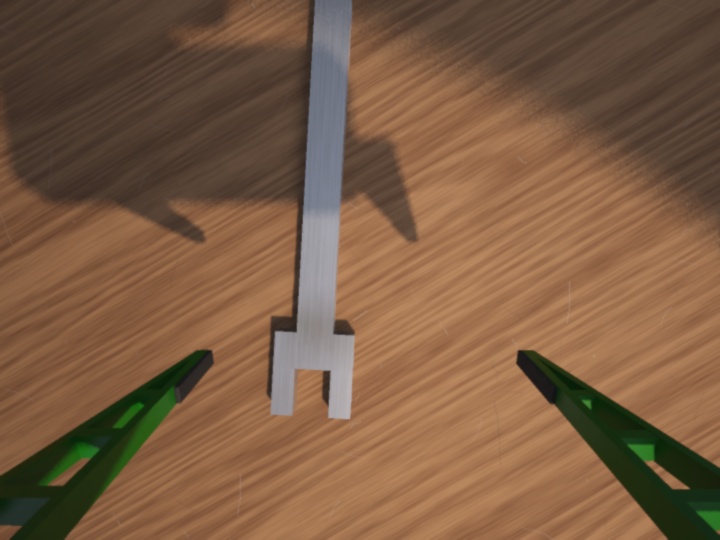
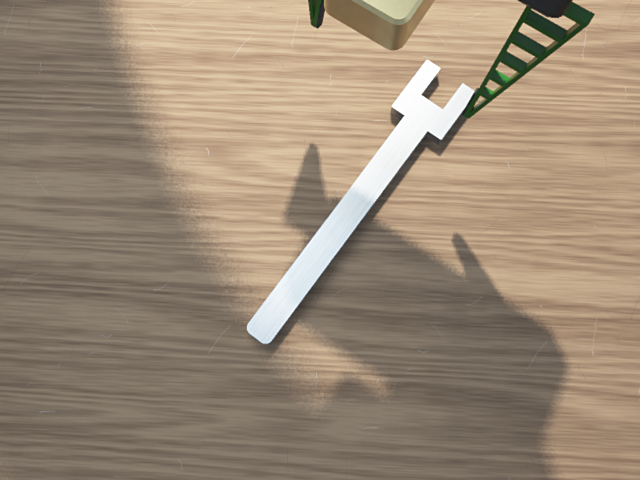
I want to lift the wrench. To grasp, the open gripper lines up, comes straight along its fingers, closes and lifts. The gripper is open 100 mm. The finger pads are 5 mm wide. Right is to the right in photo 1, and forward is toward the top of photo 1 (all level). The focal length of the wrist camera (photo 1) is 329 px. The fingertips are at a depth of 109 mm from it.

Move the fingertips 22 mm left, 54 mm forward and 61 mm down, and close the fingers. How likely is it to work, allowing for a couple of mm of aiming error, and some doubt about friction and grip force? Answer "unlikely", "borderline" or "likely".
borderline
